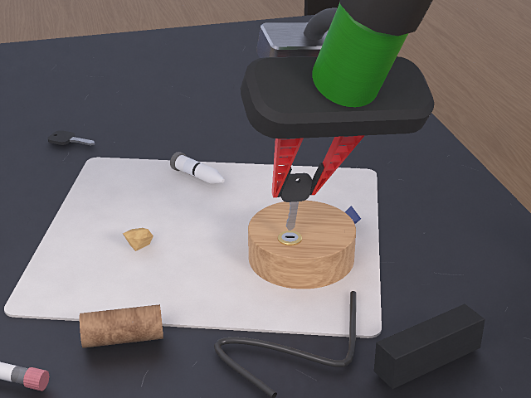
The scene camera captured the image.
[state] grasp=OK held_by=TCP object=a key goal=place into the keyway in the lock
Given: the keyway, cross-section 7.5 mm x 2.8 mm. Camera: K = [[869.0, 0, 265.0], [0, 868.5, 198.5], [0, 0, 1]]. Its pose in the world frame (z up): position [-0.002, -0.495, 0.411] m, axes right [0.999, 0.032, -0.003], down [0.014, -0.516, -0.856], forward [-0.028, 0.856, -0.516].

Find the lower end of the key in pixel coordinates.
(289, 229)
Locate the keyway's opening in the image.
(289, 236)
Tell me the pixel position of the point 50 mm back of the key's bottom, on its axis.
(298, 174)
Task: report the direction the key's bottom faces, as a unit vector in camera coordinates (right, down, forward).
[-0.12, 0.85, 0.51]
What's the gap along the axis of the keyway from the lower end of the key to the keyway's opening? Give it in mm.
6.5 mm
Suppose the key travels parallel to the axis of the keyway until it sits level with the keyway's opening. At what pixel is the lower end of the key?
(289, 236)
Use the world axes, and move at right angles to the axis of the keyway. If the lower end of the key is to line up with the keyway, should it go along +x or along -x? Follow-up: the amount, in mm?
+x, 0.4 mm
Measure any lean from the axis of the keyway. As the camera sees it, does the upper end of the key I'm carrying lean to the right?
Yes
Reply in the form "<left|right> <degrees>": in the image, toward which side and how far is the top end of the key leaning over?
right 6.9
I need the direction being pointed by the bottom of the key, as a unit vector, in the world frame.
[-0.12, 0.00, -0.99]
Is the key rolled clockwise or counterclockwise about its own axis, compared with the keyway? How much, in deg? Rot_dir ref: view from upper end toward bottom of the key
Can't tell exactly from this view: probably between 14.0° counterclockwise and 61.0° counterclockwise. I'd look again from closer, or from another side.
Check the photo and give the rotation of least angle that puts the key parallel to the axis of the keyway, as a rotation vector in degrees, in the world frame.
[0, -7, 0]
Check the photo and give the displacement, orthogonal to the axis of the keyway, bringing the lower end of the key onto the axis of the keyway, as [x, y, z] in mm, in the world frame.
[0.4, -0.5, 0.0]
